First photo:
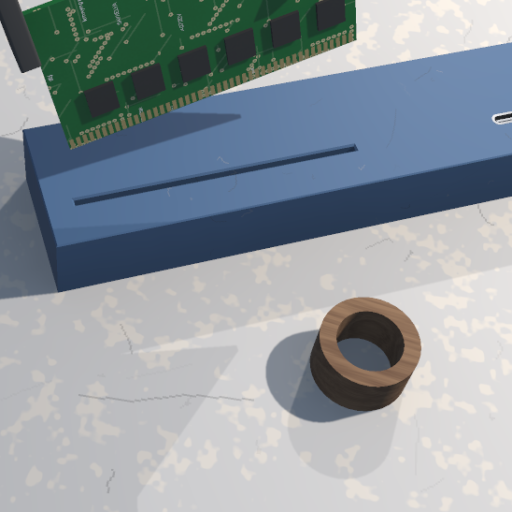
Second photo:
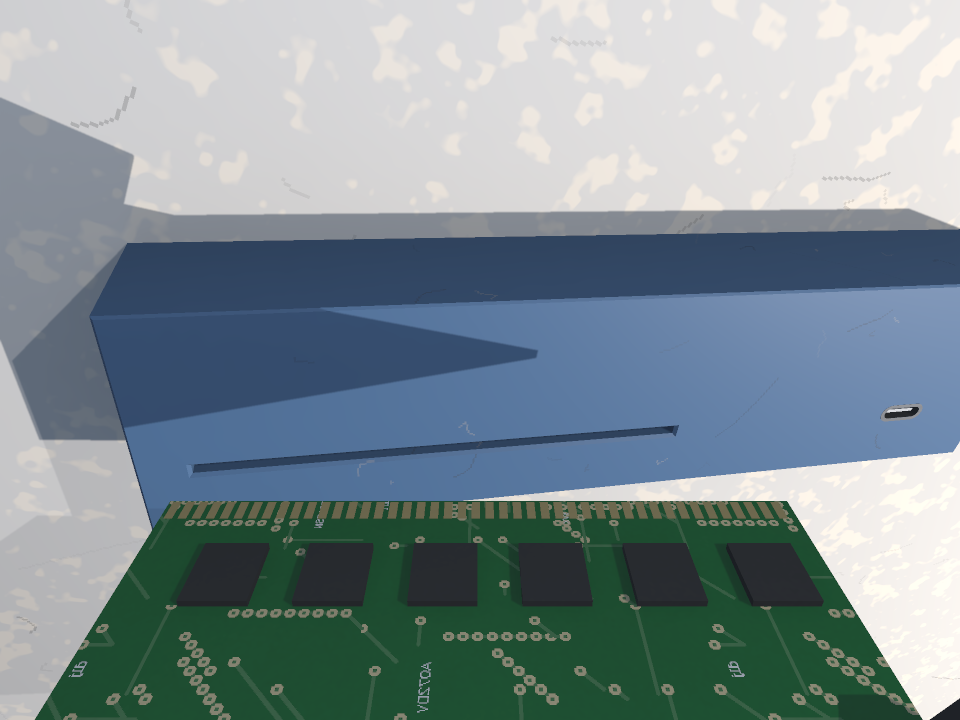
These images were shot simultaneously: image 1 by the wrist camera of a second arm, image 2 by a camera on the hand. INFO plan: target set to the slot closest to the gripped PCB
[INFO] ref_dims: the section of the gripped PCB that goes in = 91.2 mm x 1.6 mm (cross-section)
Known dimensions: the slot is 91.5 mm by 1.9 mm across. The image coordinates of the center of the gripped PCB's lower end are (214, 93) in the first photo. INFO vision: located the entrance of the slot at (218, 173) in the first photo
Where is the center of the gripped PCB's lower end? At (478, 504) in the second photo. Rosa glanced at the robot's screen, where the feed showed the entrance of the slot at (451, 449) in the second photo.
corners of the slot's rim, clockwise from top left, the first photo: (80, 198), (348, 146), (350, 150), (81, 203)
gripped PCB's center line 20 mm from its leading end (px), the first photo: (204, 42)
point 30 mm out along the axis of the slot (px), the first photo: (229, 108)
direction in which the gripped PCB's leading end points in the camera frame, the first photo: [0.16, 0.57, 0.81]
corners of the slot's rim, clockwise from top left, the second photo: (202, 466), (666, 428), (664, 435), (204, 474)
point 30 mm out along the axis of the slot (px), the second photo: (484, 582)
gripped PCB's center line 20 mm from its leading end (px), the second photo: (478, 612)
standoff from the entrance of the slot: 24.6 mm
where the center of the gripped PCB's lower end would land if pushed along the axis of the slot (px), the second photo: (451, 402)
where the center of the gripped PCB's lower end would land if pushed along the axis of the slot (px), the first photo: (206, 146)

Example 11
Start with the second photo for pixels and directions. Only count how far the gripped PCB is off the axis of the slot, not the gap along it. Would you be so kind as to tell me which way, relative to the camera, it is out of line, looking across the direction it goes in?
Toward the camera

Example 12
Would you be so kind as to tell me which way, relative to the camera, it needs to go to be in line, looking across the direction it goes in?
Away from the camera

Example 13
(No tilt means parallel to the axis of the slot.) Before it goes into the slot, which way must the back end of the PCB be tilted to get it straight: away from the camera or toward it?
The back end must be tilted 9° away from the camera.

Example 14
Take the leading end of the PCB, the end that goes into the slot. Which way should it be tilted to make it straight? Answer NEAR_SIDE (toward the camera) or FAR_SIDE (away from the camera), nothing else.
NEAR_SIDE

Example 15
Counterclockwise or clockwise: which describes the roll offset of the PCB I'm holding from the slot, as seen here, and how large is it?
Counterclockwise, 4°.

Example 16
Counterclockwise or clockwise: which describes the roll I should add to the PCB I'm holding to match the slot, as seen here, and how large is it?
Clockwise, 4°.

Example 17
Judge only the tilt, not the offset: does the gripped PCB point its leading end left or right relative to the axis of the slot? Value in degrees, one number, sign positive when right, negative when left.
10

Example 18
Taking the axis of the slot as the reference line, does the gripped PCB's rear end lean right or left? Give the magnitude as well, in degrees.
10 deg left

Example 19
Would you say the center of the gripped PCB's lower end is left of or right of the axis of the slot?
right

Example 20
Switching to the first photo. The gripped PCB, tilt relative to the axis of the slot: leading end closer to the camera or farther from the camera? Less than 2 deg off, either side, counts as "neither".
neither
